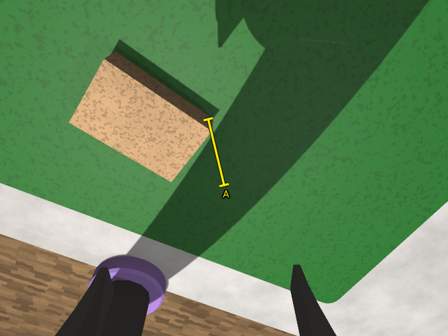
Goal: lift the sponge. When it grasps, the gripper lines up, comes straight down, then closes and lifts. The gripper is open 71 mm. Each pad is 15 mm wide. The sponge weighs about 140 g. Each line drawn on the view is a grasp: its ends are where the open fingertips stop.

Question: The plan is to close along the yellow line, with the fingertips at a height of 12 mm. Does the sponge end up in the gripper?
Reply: No.
